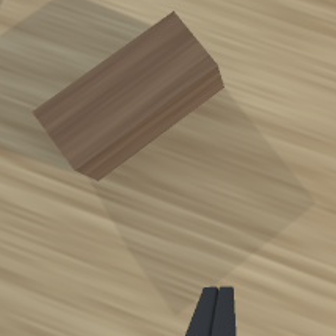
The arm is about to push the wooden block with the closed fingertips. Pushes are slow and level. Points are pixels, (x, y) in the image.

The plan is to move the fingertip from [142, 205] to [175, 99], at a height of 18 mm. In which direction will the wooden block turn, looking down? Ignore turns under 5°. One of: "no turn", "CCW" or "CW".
CCW
